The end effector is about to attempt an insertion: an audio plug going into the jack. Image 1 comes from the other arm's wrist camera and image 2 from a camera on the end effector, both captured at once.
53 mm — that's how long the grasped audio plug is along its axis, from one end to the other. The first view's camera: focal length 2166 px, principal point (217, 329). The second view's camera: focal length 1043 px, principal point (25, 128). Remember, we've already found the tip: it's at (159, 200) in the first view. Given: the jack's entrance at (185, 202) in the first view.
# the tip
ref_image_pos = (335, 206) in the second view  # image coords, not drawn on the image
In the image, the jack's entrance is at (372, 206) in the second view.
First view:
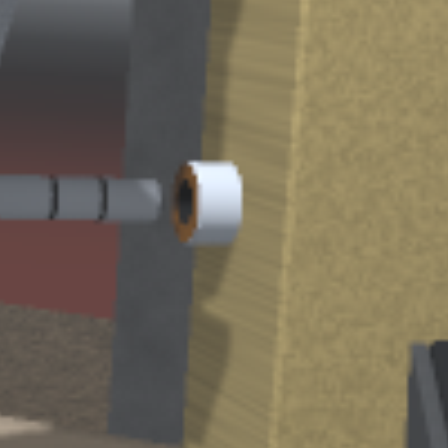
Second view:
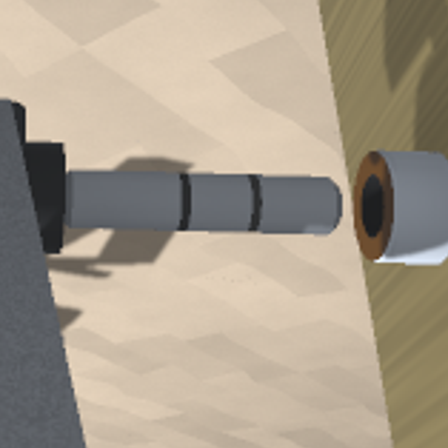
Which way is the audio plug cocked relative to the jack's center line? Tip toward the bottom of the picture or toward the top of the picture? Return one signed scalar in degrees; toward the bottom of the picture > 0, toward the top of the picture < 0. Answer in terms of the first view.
0
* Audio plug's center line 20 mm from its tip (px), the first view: (29, 197)
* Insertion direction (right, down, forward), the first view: [0.93, 0.00, 0.36]
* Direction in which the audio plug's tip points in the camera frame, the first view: [0.93, 0.00, 0.36]
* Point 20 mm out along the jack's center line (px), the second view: (190, 200)
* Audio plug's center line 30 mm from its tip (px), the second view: (61, 198)
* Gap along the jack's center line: 4.1 mm
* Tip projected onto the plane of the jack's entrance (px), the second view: (373, 207)
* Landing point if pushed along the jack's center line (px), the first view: (185, 201)
